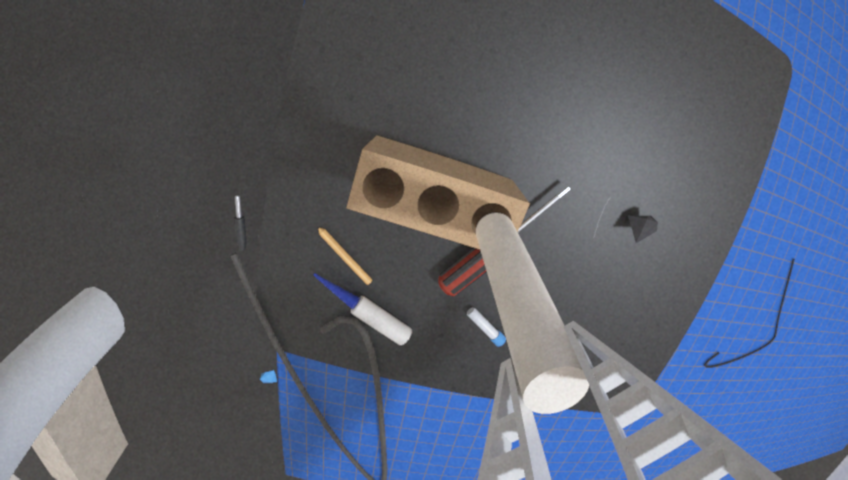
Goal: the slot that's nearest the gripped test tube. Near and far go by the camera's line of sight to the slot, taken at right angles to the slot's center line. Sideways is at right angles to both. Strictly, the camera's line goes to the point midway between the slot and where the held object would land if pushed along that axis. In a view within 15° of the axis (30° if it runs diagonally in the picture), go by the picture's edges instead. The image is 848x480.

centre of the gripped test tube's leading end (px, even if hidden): (494, 230)
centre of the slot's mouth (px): (491, 222)
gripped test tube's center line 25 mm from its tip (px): (502, 250)
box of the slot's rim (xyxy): [471, 202, 511, 241]
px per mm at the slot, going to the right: 1.7
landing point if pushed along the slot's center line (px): (491, 221)
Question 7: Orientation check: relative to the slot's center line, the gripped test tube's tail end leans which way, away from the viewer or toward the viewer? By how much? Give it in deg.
away, 4°
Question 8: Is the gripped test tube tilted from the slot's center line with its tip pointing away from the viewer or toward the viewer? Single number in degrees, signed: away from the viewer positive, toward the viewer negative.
-4
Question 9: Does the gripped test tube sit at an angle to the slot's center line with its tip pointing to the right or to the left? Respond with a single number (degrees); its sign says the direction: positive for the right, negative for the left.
-1
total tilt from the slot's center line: 4°
